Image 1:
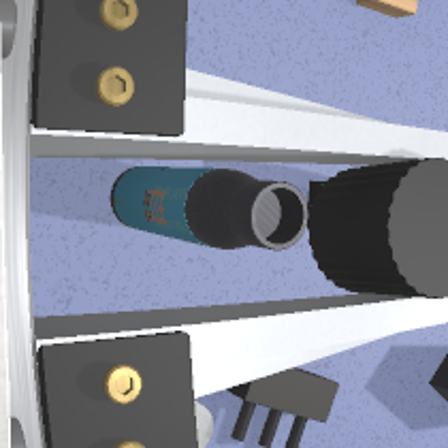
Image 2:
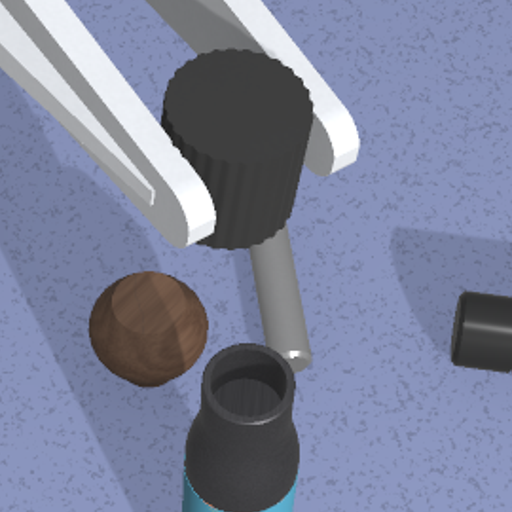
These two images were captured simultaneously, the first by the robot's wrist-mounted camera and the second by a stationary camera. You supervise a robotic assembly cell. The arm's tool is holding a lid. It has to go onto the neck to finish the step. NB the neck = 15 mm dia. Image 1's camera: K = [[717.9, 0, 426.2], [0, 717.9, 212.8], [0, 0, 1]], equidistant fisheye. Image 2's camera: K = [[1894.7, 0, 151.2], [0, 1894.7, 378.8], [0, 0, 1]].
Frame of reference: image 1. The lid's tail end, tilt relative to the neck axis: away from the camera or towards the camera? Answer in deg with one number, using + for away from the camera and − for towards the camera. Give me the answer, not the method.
-1

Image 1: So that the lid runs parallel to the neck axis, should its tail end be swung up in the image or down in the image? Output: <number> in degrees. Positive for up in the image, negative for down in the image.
-6

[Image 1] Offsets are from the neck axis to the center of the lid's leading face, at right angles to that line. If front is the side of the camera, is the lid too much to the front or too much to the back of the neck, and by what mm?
Too much to the front, 10.0 mm.

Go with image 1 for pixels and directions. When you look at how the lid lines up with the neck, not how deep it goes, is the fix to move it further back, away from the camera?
Yes

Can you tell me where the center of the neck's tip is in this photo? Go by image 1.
(280,216)

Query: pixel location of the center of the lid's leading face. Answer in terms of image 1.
(359,230)

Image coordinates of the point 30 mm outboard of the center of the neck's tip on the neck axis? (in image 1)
(367,227)

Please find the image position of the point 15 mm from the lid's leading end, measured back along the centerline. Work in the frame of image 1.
(422,228)

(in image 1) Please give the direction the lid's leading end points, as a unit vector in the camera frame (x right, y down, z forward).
[-0.69, 0.03, 0.73]

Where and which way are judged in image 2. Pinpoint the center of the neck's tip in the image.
(248,382)

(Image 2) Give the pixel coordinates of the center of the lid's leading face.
(223,193)

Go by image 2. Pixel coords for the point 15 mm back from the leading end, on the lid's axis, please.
(235,124)

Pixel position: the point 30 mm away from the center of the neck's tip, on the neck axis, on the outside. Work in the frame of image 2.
(257,282)

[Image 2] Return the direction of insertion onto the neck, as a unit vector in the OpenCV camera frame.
[0.00, 0.49, 0.87]

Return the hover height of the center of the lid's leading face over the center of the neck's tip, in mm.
40.3 mm

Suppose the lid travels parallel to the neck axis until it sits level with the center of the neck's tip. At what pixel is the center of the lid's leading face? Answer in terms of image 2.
(215,336)

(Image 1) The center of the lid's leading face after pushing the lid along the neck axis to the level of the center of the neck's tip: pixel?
(239,214)

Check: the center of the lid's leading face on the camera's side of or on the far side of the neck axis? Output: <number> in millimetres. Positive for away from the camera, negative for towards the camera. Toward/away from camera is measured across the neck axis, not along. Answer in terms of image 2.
8.1
